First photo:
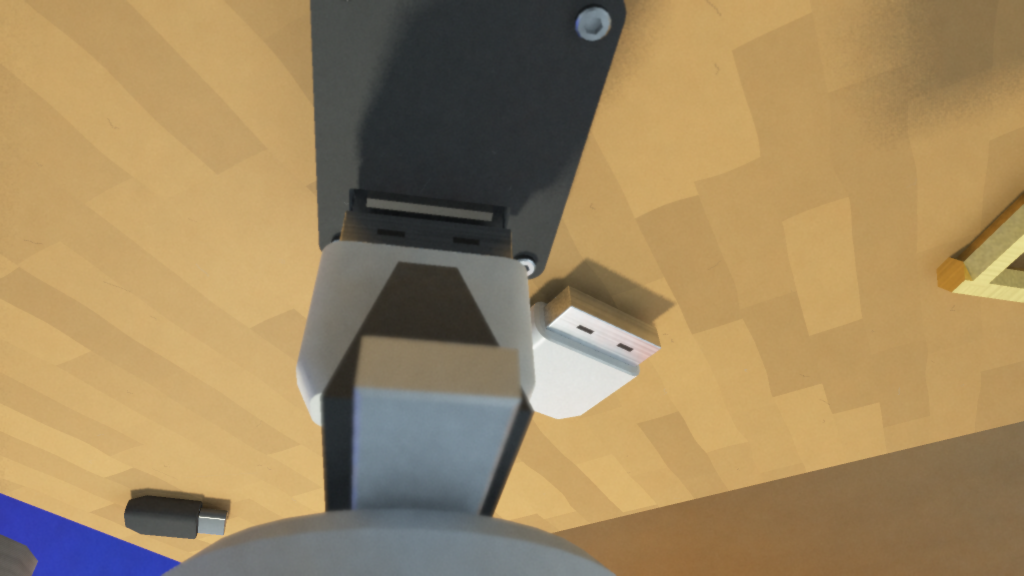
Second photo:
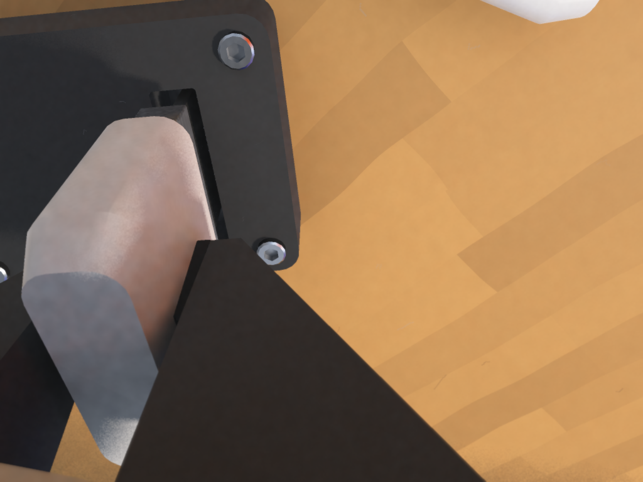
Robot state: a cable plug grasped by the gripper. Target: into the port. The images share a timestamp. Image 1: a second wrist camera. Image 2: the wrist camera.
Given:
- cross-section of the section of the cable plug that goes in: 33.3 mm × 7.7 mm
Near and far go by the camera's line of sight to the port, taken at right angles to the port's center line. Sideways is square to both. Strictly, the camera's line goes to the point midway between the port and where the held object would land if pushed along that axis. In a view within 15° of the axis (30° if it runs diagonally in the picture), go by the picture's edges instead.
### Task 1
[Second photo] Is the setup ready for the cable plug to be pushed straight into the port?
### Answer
Yes. It's lined up and straight, so slide it straight in.
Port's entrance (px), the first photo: (430, 212)
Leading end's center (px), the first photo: (428, 233)
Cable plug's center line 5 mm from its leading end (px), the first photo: (427, 250)
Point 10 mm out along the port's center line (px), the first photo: (427, 245)
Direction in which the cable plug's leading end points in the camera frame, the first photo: [-0.04, -0.73, 0.68]
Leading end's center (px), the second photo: (186, 195)
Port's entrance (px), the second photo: (193, 177)
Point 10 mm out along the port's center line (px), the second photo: (182, 205)
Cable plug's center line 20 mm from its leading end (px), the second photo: (160, 263)
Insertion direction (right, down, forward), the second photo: [0.00, -0.58, 0.81]
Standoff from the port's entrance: 7 mm
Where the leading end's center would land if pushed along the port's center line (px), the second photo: (193, 177)
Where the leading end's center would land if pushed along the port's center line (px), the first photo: (429, 212)

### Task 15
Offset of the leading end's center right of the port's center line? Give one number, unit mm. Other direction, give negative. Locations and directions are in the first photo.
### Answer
0
